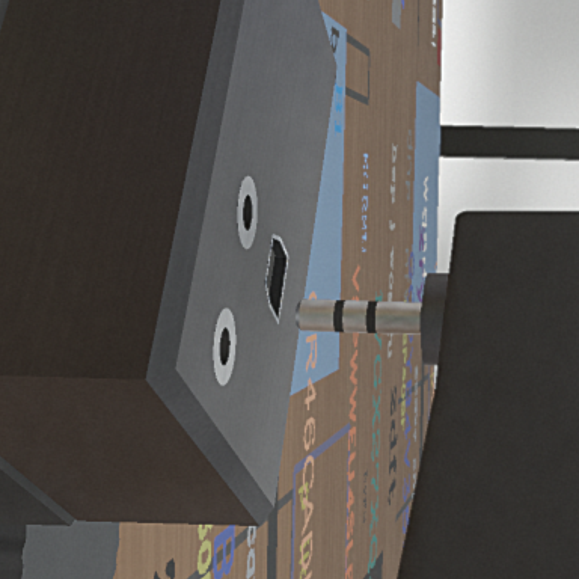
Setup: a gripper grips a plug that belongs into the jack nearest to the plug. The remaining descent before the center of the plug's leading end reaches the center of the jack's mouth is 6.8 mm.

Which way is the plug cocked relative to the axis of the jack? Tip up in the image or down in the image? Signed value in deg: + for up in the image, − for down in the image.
0
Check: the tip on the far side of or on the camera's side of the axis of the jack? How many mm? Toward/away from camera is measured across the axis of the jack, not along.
3.6 mm to the far side
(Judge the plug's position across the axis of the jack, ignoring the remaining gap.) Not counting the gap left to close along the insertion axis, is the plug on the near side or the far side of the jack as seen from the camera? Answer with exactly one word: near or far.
far
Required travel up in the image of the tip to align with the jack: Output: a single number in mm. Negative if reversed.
-3.6
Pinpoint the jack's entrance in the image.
(224, 346)
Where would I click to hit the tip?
(297, 314)
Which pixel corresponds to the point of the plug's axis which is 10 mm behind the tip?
(390, 317)
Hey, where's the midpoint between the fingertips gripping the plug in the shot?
(528, 292)
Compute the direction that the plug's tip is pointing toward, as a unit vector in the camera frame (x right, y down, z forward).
[-1.00, -0.03, 0.01]
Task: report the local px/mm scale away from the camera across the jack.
2.7
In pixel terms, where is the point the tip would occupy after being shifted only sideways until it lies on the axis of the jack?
(288, 348)
